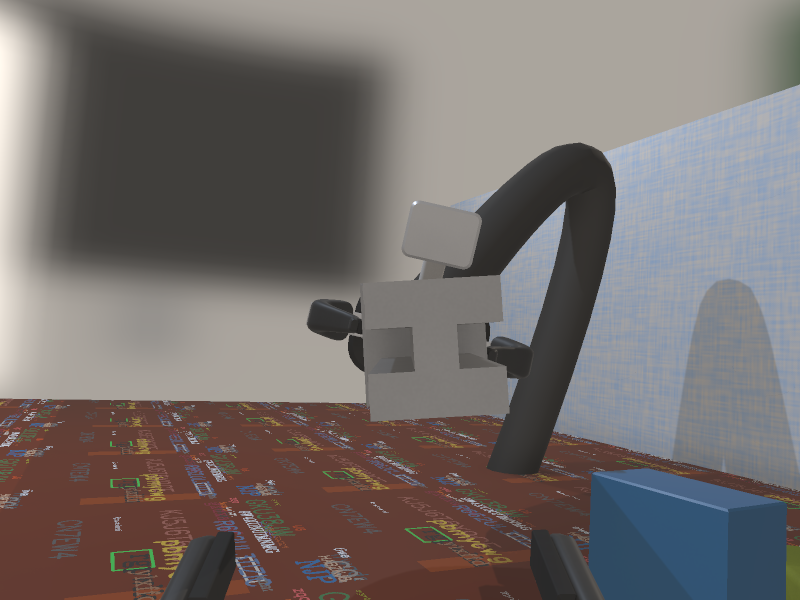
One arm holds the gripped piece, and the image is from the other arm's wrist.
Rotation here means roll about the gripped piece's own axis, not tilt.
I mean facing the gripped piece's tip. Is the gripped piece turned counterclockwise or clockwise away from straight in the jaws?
counterclockwise
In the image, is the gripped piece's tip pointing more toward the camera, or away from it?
toward
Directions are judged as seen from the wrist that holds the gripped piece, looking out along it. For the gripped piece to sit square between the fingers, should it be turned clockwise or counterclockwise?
counterclockwise
